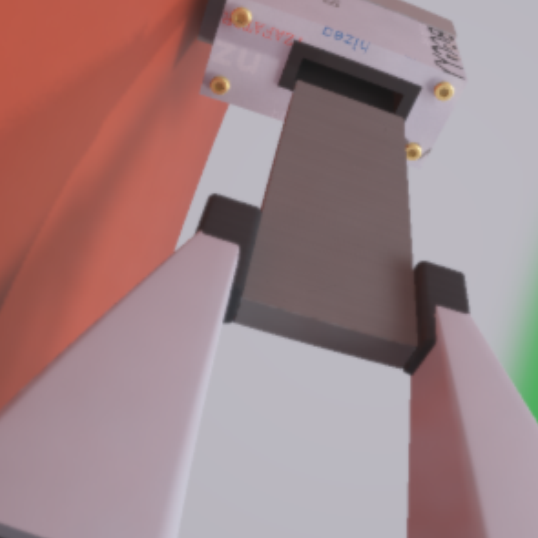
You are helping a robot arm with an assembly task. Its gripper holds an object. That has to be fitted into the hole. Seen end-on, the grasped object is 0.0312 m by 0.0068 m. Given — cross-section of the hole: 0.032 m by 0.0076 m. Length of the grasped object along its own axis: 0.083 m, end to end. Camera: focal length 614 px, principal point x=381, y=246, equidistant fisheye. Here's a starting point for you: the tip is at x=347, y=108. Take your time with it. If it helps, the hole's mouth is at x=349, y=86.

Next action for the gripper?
It's lined up and straight, so push it straight in.
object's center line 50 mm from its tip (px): x=336, y=219
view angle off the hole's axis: 25 deg
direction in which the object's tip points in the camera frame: [0.00, -0.64, 0.77]
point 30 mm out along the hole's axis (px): x=344, y=136
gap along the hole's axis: 14.3 mm
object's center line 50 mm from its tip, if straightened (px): x=336, y=219
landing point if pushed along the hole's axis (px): x=349, y=87
